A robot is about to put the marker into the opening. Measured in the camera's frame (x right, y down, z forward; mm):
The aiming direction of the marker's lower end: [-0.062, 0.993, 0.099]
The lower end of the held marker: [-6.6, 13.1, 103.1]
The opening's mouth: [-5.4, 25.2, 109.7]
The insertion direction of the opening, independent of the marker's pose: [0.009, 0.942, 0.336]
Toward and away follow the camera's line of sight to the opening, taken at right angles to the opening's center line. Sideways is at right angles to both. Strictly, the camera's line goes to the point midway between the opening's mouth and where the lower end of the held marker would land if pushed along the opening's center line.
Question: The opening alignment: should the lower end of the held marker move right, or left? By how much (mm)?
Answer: right, 1.2 mm
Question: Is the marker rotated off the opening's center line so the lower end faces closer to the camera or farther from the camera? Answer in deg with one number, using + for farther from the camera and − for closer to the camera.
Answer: -14
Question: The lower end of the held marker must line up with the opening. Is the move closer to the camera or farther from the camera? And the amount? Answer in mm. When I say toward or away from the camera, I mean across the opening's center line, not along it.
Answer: farther, 2.1 mm
